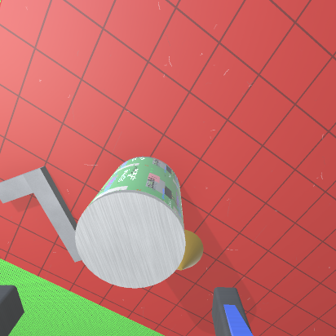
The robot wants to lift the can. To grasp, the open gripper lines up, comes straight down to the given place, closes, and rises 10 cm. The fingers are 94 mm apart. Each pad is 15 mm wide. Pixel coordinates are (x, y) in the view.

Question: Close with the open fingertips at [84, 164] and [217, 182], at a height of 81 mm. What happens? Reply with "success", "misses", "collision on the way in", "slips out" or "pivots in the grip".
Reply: slips out
